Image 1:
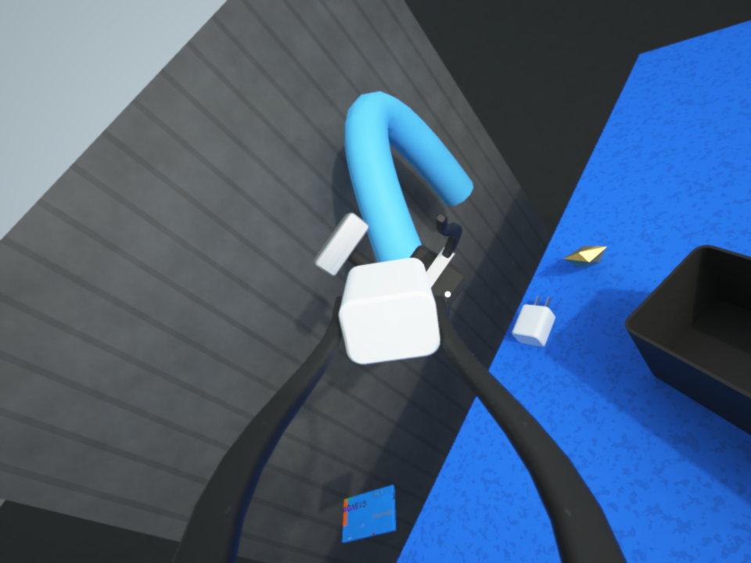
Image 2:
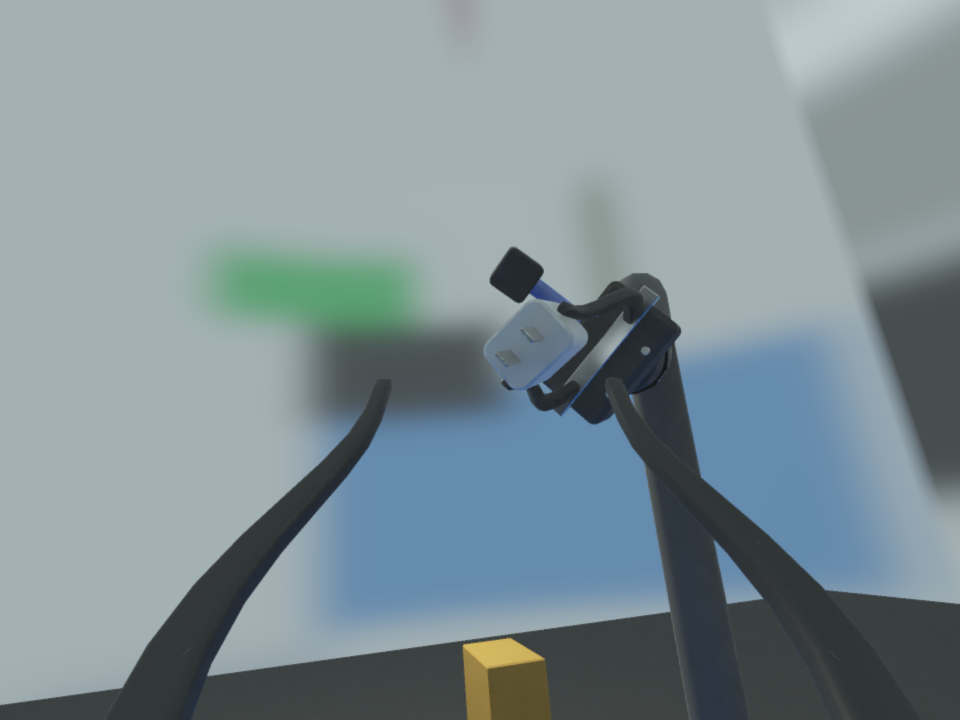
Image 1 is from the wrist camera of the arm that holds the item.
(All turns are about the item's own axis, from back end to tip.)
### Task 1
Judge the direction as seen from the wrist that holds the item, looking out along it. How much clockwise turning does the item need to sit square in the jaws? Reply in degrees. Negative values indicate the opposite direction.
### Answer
9
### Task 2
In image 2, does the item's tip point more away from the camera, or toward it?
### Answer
toward
